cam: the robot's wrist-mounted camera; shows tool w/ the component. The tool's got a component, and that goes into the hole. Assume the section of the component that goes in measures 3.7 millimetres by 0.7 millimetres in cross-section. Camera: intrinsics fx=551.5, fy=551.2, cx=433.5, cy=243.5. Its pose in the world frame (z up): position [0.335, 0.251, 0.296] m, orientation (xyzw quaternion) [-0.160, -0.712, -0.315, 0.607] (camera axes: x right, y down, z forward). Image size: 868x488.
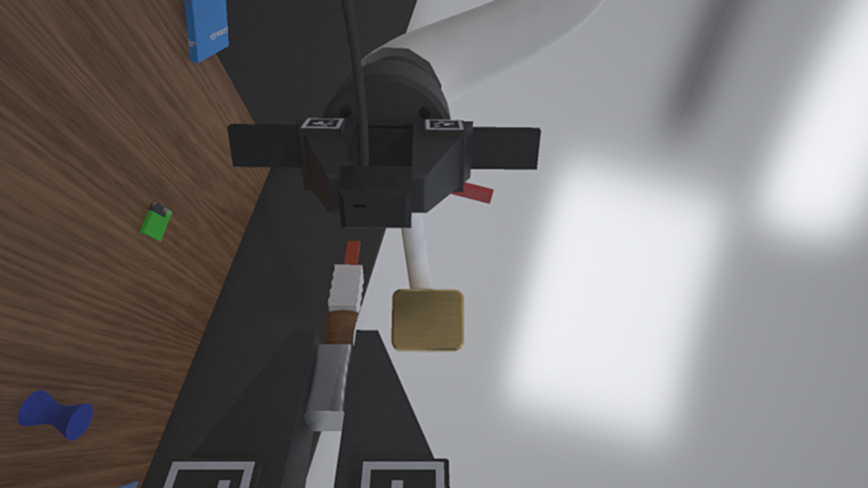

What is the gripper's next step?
It's lined up and straight, so guide it straight in.

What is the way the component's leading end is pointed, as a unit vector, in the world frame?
[-0.97, -0.01, -0.23]

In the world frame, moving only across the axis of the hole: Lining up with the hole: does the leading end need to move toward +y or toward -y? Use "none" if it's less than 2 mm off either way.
none

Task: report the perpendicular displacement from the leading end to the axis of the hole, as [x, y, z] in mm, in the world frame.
[0.0, 0.2, 0.0]

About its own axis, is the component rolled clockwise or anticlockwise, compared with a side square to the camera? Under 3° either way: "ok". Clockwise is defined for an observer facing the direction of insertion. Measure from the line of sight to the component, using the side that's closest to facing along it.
anticlockwise

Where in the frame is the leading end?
(354, 241)

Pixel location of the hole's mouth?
(359, 206)

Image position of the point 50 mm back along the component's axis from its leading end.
(333, 380)

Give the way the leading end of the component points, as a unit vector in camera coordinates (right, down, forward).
[-0.01, -0.66, 0.75]

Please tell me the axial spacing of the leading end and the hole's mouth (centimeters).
1.8 cm

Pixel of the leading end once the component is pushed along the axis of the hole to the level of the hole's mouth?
(359, 206)
